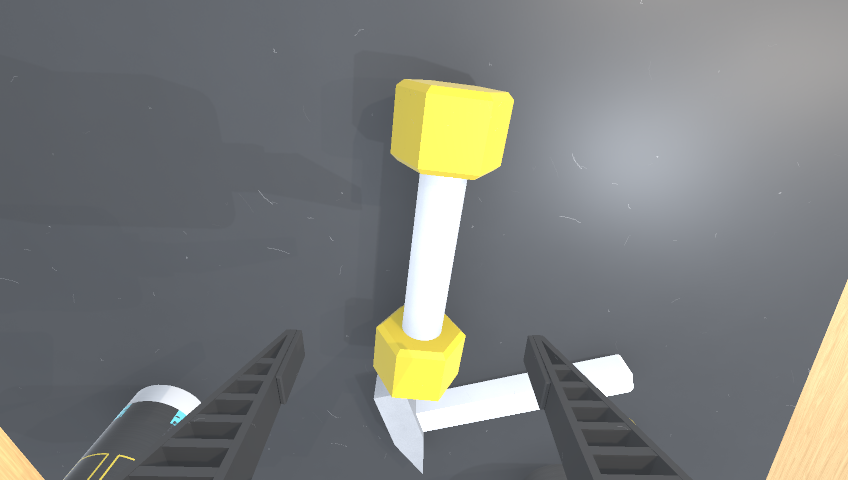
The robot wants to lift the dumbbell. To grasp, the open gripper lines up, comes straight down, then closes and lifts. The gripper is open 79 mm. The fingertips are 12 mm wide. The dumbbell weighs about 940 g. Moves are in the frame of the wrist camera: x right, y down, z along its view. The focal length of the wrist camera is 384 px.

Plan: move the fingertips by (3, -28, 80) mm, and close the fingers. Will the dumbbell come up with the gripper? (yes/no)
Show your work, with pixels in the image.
Open fingertips: (354, 255) and (493, 259)
Their height above the table: 19 mm
Way in: clear.
The fingers overlap it by 16 mm from their tips.
Width at the pads: 24 mm
Once gripped, the pads press on it about 5° from head-on.
Weight: about 940 g
Center of mass: (432, 254), 4 mm horizontally from the middle of where it's gripped
The pads can hold that.
Answer: yes

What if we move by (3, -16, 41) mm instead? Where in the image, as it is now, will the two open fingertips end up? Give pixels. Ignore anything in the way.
(337, 284) and (507, 288)

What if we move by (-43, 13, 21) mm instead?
(215, 360) and (408, 365)

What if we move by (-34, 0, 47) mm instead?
(264, 316) and (429, 320)

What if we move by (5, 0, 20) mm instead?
(331, 329) and (524, 334)

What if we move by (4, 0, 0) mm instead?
(315, 342) and (536, 347)

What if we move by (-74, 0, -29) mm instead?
(6, 369) and (289, 376)

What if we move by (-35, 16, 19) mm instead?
(231, 368) and (426, 373)
